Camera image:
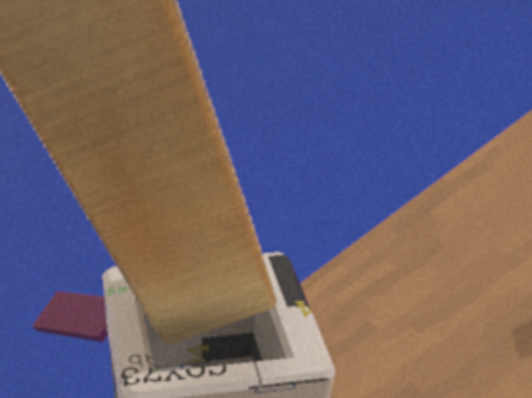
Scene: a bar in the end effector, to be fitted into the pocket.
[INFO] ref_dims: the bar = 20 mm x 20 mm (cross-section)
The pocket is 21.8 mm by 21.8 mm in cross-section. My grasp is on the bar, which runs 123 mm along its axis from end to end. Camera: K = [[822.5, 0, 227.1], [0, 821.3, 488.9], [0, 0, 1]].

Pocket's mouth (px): (209, 318)
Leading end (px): (207, 279)
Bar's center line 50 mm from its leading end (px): (86, 13)
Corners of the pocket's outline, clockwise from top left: (137, 284), (258, 273), (287, 354), (154, 368)
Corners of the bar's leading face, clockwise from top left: (141, 255), (250, 215), (279, 306), (163, 347)
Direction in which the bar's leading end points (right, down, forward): [0.25, 0.38, 0.89]
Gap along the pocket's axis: 5.3 mm
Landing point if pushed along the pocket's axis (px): (206, 305)
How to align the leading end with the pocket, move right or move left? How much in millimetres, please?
Right, 0.5 mm
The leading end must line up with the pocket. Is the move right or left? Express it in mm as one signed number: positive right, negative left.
0.5
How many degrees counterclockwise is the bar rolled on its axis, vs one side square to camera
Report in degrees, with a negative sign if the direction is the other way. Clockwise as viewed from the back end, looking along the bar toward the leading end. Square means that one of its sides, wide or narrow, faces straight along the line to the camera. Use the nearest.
-7
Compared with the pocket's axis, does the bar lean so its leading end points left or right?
Right
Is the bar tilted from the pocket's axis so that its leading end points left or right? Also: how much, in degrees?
Right, 17 degrees
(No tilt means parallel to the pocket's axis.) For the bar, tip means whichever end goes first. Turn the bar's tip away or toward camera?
toward
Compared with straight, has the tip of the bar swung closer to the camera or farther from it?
farther
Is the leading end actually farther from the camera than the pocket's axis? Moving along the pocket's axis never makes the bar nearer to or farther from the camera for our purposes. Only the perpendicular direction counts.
Yes
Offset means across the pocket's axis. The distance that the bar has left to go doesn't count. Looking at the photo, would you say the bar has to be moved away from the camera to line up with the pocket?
No
